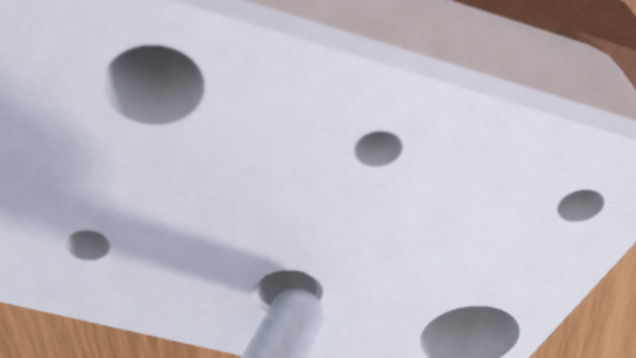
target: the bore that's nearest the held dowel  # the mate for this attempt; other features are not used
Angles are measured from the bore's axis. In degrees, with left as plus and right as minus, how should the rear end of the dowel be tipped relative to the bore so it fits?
-30°
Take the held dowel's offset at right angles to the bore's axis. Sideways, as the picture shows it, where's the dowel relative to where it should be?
Too far right
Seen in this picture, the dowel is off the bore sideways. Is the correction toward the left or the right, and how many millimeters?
Toward the left, 2.8 mm
